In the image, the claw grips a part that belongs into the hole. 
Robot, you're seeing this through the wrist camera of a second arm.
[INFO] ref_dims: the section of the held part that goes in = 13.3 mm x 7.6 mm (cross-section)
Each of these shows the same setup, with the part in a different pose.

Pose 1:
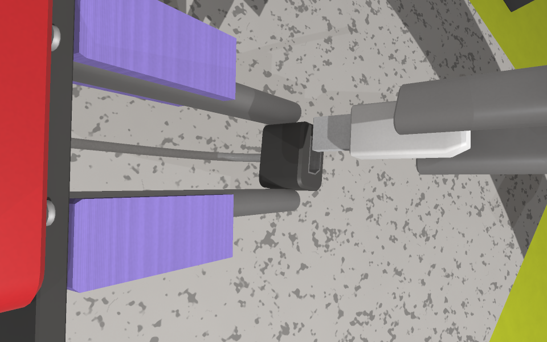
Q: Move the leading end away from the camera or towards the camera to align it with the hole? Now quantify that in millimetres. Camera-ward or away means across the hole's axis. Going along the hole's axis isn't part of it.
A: Towards, 1.3 mm
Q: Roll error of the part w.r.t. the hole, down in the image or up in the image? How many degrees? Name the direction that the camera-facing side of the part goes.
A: Down, 2.0 degrees
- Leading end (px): (316, 135)
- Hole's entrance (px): (315, 156)
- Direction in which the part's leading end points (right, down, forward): [-0.84, 0.01, 0.55]

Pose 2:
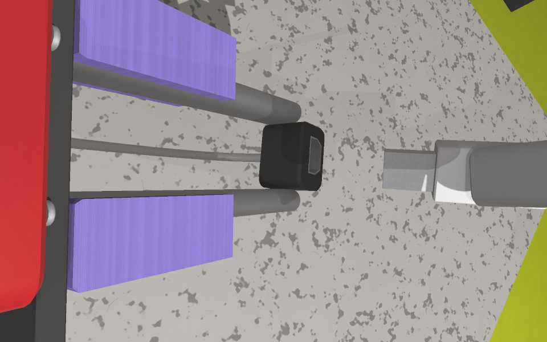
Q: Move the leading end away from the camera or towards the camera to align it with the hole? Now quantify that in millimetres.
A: Away, 3.3 mm
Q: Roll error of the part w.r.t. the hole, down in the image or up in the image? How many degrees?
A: Down, 25.6 degrees
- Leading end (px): (383, 167)
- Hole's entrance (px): (315, 156)
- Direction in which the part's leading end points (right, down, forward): [-0.96, -0.06, 0.26]

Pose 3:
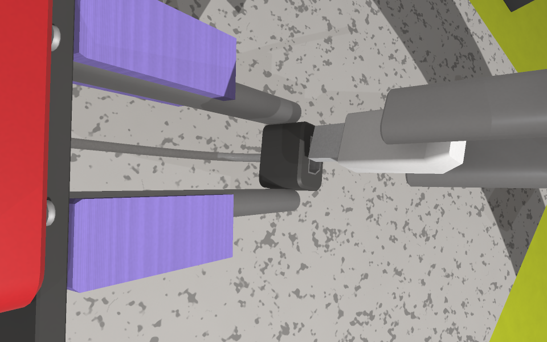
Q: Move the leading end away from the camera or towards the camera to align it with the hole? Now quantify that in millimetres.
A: Away, 2.9 mm
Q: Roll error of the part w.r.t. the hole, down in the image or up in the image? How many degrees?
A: Up, 8.4 degrees
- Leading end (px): (317, 145)
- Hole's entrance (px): (315, 156)
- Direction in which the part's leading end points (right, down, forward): [-0.66, -0.01, 0.75]

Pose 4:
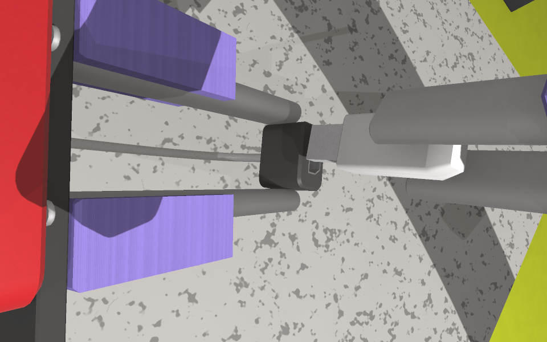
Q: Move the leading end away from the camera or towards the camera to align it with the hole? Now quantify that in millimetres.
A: Away, 6.2 mm
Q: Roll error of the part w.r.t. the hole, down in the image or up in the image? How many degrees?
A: Up, 2.8 degrees
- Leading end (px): (315, 144)
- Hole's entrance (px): (315, 156)
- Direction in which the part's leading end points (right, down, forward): [-0.67, -0.05, 0.74]
